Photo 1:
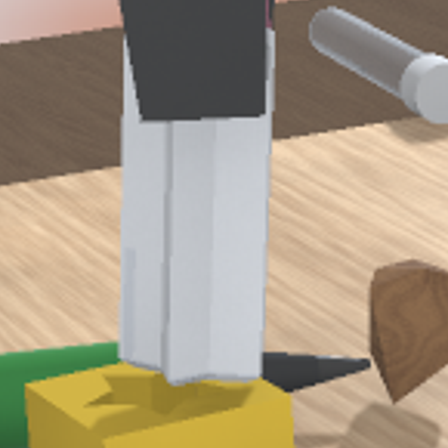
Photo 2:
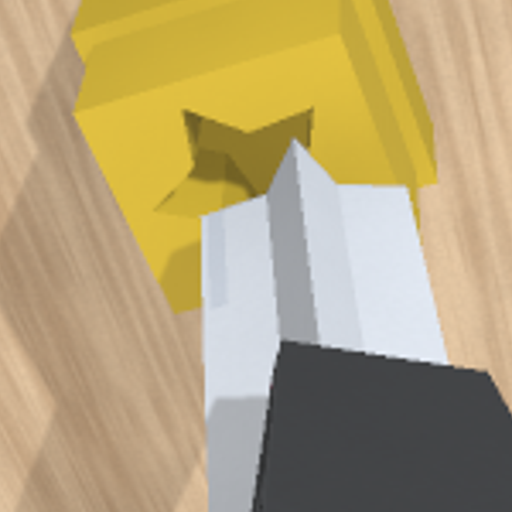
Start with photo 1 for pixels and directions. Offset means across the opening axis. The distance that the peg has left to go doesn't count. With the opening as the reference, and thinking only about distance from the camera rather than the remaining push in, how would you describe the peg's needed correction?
Further from the camera

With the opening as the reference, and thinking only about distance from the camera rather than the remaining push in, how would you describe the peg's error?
Closer to the camera than the target

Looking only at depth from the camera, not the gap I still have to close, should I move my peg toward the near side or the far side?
Toward the far side.

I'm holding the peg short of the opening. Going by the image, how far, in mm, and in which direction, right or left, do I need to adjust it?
6.1 mm, left

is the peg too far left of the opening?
no

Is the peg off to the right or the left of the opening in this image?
The right

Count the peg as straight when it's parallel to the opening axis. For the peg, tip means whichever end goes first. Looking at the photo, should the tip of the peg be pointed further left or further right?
It should be pointed further right.

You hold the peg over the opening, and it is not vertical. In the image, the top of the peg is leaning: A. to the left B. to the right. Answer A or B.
B

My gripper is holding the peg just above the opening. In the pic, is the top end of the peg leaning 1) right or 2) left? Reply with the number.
1

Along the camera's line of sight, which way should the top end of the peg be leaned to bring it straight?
Toward the camera
